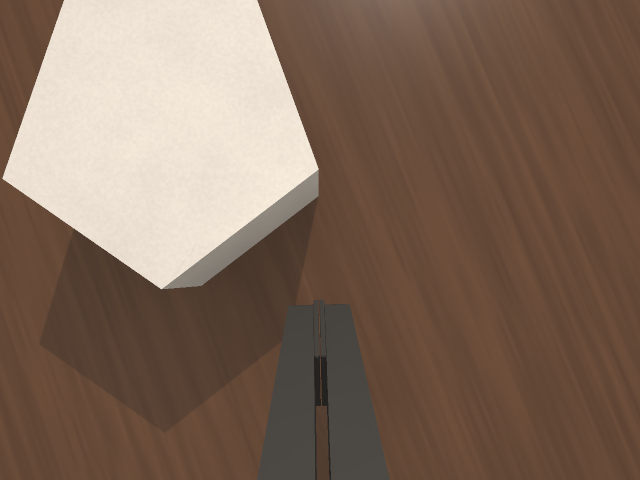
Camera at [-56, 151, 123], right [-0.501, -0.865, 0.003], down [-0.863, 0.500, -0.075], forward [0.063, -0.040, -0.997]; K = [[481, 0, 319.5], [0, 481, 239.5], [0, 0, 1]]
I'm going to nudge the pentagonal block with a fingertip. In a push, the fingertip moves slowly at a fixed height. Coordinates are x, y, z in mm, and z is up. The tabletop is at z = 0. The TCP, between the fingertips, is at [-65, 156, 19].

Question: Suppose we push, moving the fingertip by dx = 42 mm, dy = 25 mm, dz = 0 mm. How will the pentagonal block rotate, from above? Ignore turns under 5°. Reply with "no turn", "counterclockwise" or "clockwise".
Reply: clockwise

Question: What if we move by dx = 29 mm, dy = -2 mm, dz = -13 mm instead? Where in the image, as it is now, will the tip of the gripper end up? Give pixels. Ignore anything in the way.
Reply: [268, 211]

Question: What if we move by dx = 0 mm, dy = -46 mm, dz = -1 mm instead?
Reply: [500, 219]

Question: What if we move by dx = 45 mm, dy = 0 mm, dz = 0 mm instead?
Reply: [217, 147]
